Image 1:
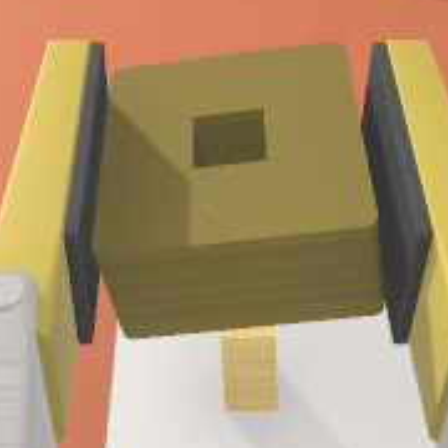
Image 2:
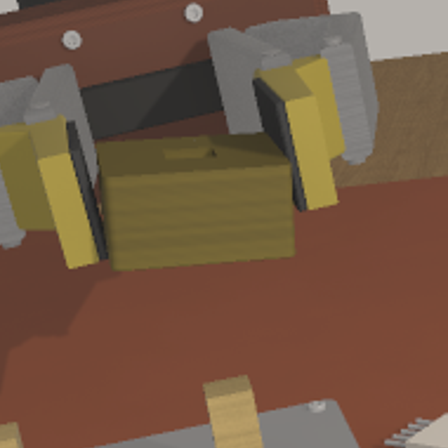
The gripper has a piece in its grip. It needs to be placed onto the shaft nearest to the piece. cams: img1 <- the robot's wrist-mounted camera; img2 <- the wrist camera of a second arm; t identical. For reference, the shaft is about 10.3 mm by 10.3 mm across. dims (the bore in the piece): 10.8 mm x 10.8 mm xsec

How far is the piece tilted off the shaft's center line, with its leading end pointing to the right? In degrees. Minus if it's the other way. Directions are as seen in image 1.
7
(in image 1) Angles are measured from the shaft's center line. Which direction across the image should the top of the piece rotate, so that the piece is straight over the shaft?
Right
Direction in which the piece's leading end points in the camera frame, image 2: [0.02, 0.94, 0.35]
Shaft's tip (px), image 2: [227, 386]
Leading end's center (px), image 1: [247, 224]
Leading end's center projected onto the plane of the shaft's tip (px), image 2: [222, 378]
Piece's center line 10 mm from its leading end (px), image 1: [238, 182]
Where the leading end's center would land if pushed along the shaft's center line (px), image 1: [250, 341]
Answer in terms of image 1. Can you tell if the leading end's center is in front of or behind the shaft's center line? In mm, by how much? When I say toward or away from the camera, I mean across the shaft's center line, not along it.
6.1 mm in front
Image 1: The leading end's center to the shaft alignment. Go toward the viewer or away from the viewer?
Away
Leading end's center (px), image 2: [196, 242]
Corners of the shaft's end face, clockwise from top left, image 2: [202, 383], [246, 374], [252, 389], [206, 399]
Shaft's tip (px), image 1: [247, 312]
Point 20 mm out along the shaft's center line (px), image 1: [245, 244]
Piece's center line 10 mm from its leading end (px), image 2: [192, 197]
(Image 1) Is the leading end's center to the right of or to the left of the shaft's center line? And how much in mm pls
0.4 mm right
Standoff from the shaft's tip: 32.4 mm
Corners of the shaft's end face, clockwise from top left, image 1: [220, 290], [274, 289], [276, 336], [220, 337]
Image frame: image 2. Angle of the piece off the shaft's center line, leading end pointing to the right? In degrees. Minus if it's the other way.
-7
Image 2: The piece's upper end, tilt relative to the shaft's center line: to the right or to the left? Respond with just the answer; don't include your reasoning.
Right
